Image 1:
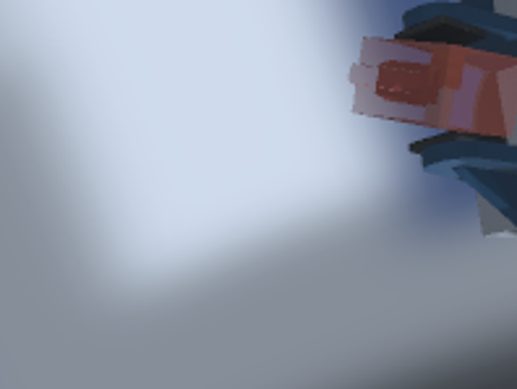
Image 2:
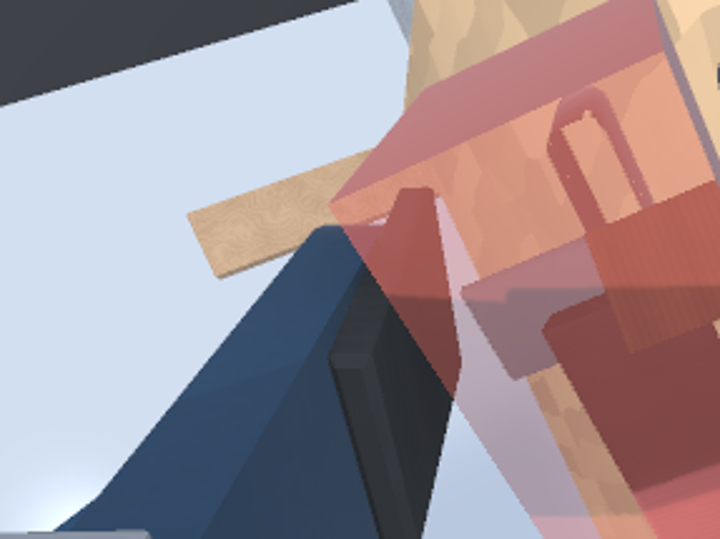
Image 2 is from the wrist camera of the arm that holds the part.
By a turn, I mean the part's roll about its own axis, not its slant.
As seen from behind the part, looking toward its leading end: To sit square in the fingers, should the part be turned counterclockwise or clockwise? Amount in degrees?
clockwise, 23°
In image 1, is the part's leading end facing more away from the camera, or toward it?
toward
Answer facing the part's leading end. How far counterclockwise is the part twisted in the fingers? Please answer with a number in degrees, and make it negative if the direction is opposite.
-23
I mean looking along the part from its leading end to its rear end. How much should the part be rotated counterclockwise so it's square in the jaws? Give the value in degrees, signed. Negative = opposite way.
23
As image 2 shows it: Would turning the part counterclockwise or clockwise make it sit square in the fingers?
clockwise
